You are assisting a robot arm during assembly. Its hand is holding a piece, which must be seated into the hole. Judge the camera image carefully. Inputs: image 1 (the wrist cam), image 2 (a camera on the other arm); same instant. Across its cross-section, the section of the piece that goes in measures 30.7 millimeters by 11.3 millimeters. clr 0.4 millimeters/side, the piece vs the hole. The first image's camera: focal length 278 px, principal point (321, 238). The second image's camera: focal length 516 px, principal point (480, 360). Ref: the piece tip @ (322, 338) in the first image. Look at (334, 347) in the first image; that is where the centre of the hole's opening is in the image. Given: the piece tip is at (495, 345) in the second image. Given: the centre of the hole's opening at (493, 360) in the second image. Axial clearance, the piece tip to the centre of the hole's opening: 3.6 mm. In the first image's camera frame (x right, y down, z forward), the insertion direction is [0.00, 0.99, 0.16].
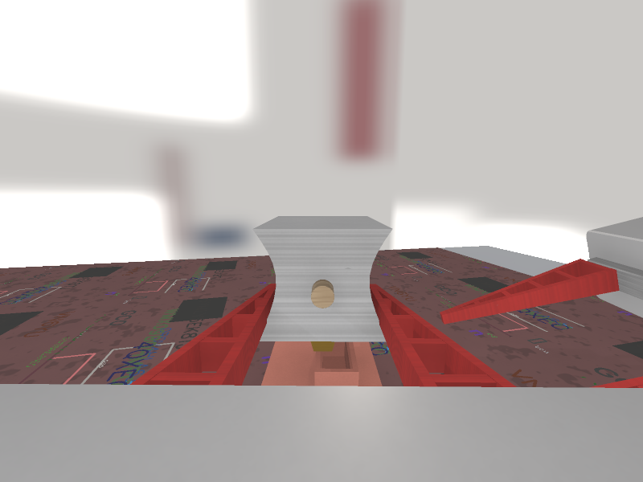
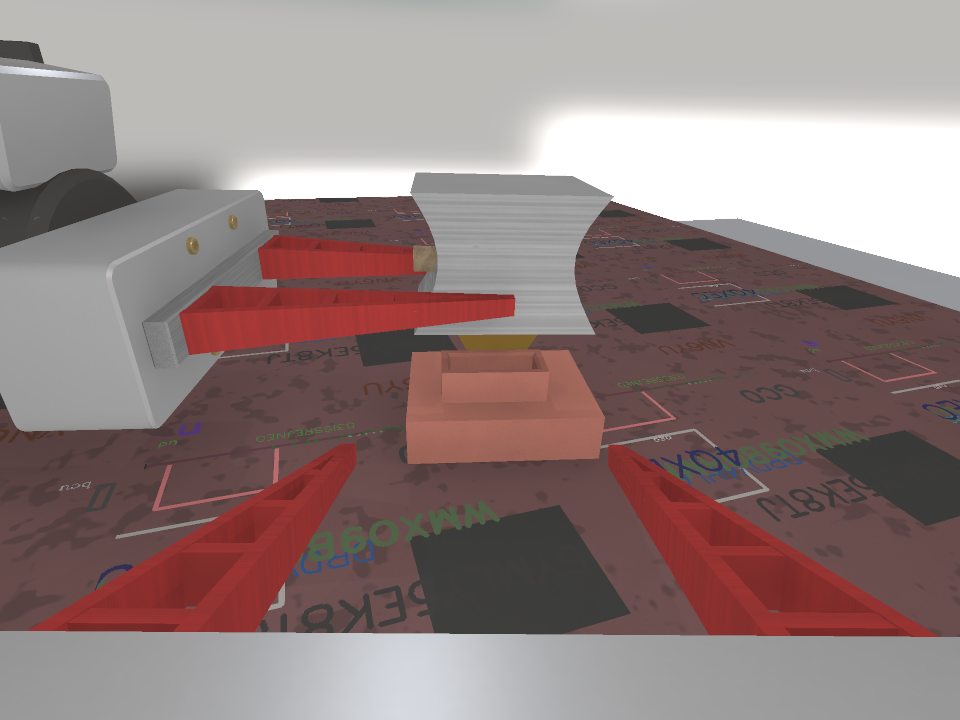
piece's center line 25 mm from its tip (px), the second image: (498, 280)

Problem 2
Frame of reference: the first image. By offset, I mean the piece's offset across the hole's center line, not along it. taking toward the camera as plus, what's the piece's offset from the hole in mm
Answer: -1.2 mm

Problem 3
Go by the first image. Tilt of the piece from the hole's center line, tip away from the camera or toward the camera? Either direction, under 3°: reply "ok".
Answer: ok
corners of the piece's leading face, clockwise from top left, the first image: (315, 327), (330, 327), (332, 351), (313, 351)
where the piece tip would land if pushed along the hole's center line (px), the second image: (495, 353)
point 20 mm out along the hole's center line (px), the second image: (495, 309)
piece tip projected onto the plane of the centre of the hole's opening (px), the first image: (322, 345)

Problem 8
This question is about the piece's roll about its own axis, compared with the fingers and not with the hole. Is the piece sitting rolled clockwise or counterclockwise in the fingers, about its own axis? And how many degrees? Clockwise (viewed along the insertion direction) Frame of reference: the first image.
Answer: 0°
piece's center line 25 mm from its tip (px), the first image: (322, 289)
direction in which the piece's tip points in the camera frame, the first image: [0.00, 0.99, 0.16]
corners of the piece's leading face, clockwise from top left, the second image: (465, 340), (523, 340), (526, 349), (466, 350)

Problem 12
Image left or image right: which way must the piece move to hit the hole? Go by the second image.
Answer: Image left

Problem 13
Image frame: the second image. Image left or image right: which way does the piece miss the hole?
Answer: Image right
